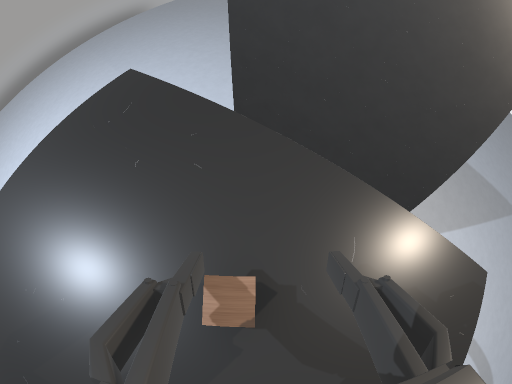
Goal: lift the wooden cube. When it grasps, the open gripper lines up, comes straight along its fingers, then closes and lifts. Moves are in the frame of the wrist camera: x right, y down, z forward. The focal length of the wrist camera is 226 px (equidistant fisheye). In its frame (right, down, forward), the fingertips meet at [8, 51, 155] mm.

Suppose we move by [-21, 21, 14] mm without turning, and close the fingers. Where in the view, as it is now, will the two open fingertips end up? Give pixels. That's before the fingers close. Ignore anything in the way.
[183, 279] and [294, 281]

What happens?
It's held firmly, and lifts cleanly.

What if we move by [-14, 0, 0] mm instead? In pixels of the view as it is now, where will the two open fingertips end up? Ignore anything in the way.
[185, 260] and [309, 262]

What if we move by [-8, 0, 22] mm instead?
[200, 253] and [310, 254]

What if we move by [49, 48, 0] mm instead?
[270, 319] and [375, 308]
